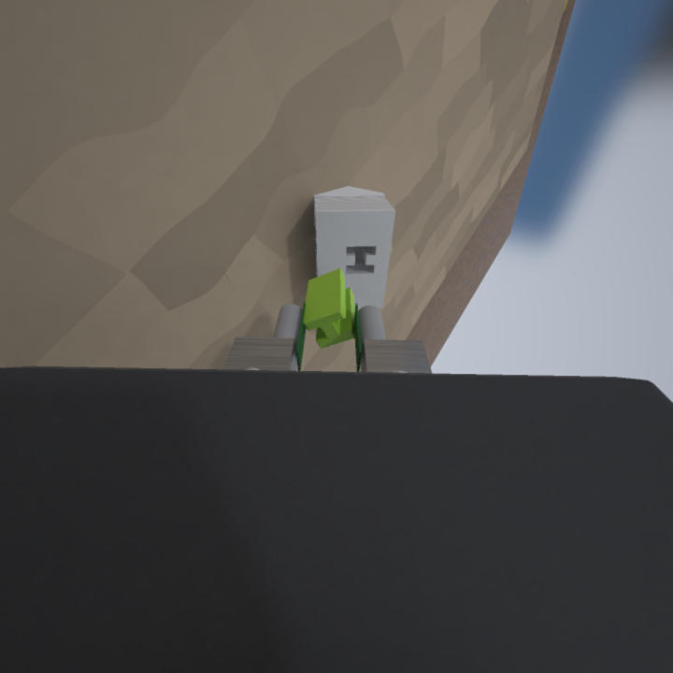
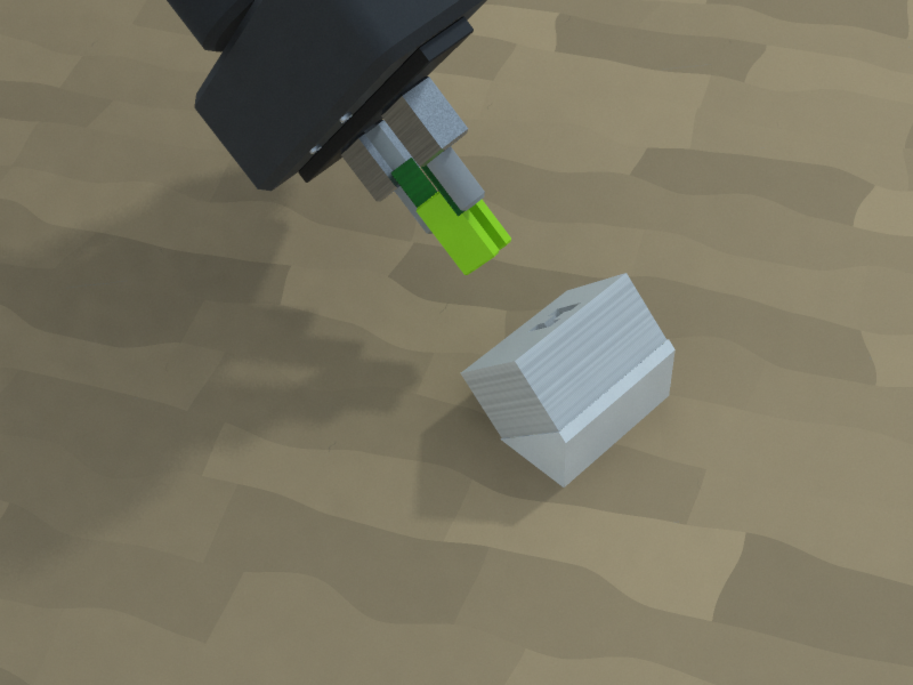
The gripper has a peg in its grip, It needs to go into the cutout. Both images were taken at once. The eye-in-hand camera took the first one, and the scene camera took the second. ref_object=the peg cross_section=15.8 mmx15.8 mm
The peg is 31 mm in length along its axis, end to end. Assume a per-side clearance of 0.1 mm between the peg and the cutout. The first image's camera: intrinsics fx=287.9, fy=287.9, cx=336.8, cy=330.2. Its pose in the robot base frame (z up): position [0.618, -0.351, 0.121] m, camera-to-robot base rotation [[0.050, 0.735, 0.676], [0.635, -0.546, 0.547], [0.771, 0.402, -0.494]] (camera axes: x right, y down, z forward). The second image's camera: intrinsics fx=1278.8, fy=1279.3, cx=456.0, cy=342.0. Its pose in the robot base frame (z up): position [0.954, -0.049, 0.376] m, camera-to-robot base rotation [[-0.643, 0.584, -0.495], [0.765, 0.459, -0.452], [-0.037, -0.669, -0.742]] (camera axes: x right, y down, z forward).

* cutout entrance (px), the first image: (360, 260)
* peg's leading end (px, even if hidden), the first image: (331, 287)
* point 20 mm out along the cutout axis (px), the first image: (366, 277)
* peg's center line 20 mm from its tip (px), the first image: (330, 313)
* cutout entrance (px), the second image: (554, 317)
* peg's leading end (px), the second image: (489, 258)
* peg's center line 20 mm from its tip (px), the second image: (456, 215)
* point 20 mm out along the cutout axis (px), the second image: (525, 270)
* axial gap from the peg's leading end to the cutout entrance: 29 mm
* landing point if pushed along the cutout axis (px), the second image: (529, 323)
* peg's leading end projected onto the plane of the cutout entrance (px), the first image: (328, 260)
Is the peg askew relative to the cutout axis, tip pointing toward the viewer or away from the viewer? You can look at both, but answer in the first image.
toward
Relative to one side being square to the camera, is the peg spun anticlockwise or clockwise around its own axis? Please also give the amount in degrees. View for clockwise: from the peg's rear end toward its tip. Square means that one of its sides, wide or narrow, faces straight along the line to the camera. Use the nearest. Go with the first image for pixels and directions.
27° anticlockwise
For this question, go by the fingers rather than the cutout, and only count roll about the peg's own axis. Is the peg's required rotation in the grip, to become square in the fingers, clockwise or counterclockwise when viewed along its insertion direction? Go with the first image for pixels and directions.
Clockwise
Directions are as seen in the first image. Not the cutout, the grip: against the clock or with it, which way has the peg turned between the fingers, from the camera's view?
against
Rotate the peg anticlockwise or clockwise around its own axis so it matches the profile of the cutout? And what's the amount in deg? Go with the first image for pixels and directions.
25° clockwise
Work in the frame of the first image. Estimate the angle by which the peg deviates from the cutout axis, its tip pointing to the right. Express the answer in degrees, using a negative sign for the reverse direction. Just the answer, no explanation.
+5
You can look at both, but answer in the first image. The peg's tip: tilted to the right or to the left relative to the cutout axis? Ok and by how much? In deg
5° right
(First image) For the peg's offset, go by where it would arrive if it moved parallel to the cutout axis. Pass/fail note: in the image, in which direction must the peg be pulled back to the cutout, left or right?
Right
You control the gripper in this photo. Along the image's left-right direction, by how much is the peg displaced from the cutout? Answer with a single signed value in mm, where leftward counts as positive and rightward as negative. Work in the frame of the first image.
+17 mm
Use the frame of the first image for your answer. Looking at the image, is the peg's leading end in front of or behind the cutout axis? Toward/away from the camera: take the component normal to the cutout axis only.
in front
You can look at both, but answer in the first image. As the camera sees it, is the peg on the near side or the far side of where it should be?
the near side
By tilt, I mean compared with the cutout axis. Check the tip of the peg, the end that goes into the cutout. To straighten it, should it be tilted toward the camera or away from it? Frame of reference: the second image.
Away from it
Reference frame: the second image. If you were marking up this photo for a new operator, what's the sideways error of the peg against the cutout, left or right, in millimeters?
Left, 9 mm
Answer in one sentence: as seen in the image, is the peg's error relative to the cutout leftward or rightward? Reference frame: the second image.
Its error is leftward.
